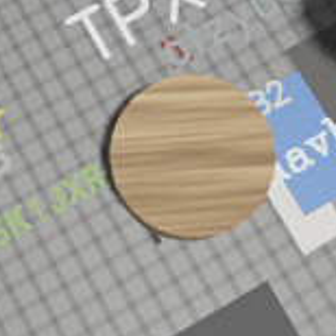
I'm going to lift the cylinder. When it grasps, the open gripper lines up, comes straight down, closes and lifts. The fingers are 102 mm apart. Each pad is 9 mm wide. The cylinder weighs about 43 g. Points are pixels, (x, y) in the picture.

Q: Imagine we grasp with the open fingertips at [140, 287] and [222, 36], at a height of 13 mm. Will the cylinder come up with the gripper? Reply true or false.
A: true
